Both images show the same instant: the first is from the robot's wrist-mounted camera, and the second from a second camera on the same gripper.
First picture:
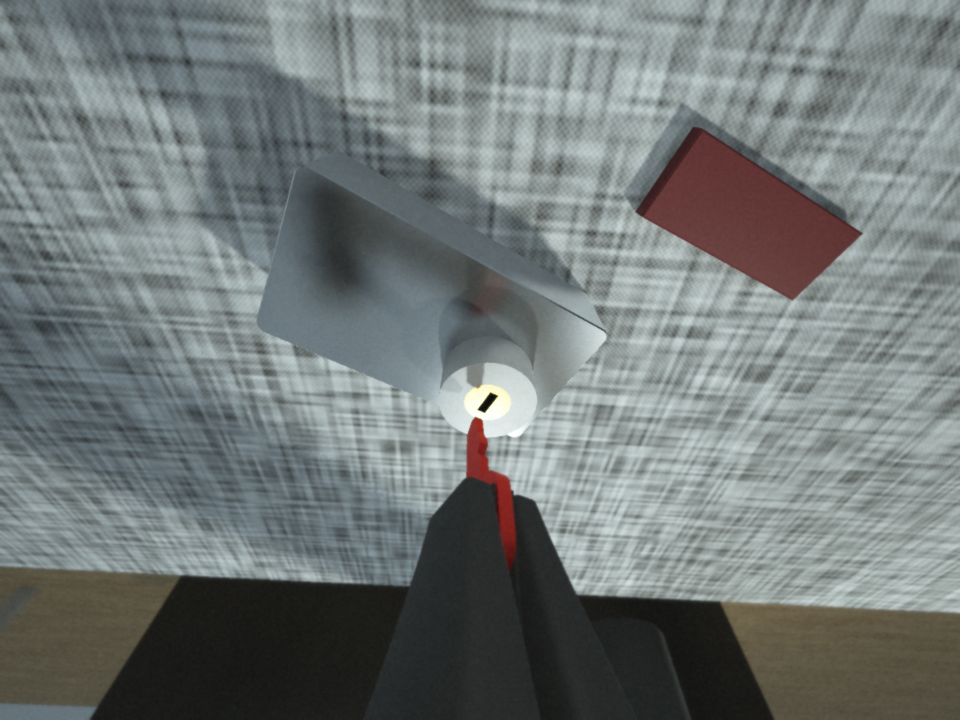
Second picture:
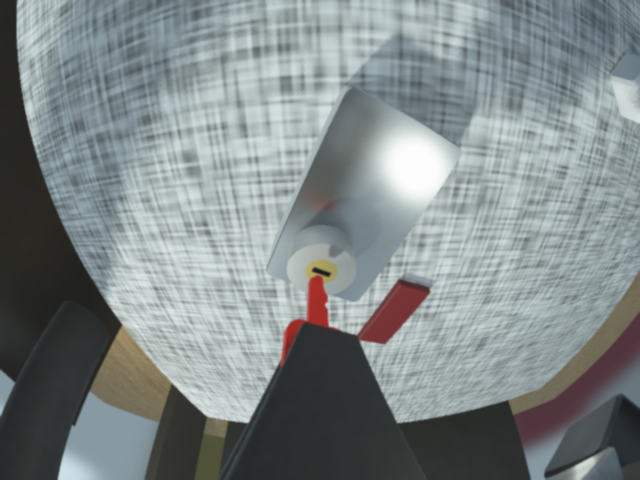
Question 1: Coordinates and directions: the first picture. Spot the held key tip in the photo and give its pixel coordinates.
x=476, y=420

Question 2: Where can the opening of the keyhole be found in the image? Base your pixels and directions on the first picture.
x=487, y=402

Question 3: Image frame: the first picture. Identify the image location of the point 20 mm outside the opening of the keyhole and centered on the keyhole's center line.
x=487, y=456

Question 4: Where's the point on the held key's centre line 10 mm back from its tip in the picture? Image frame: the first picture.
x=477, y=447

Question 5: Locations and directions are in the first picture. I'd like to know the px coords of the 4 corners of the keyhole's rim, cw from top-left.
x=490, y=391, x=499, y=395, x=484, y=413, x=476, y=409

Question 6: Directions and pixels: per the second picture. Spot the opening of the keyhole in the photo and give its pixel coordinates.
x=321, y=272

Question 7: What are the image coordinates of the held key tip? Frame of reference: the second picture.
x=318, y=277

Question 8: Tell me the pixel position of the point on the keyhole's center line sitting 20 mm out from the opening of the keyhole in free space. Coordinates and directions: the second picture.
x=320, y=309

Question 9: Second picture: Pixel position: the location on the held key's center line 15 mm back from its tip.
x=318, y=307

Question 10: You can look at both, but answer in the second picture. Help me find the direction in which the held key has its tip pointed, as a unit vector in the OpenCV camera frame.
[0.01, -0.60, 0.80]

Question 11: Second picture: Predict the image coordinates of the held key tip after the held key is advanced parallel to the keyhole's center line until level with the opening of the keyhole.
x=318, y=266

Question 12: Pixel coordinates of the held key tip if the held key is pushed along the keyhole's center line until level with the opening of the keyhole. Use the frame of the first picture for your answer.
x=477, y=404

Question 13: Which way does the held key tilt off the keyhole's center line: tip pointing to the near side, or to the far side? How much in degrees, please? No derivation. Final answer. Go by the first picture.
0°

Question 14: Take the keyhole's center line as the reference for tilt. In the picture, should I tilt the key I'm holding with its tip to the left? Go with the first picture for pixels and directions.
No

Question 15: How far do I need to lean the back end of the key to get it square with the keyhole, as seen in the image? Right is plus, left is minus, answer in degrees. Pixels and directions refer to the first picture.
-2°

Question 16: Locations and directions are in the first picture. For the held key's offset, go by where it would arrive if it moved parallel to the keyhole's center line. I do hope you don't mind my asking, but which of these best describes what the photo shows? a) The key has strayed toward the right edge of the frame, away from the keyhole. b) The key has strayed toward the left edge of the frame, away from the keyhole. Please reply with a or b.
b

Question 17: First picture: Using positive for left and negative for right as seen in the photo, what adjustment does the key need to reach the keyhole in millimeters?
-3.0 mm

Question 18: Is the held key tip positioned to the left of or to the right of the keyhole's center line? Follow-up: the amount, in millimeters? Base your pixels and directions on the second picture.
left, 1.1 mm

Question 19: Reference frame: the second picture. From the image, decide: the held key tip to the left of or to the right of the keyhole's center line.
left
